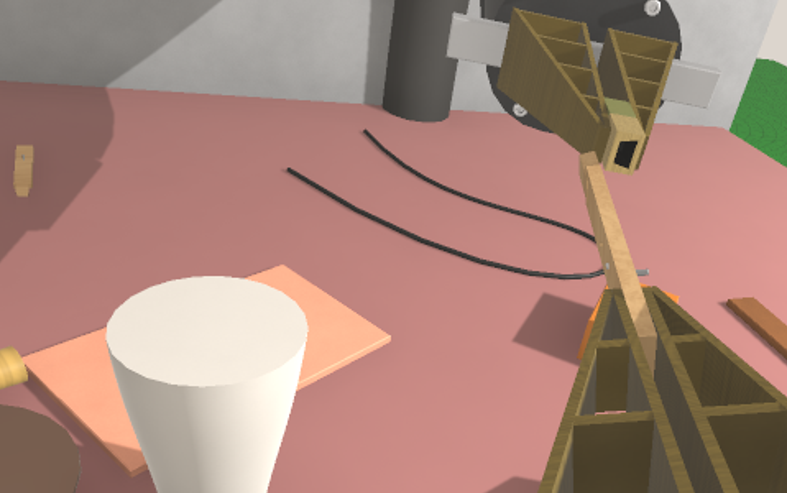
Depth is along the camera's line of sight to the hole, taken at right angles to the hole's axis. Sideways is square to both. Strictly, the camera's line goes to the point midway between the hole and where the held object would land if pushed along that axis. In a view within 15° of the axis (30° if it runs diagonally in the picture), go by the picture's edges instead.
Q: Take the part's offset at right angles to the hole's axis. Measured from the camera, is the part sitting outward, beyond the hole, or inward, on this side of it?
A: Inward

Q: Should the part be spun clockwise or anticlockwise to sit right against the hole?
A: clockwise

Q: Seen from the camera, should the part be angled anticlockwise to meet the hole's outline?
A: No

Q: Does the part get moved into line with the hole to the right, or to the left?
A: right
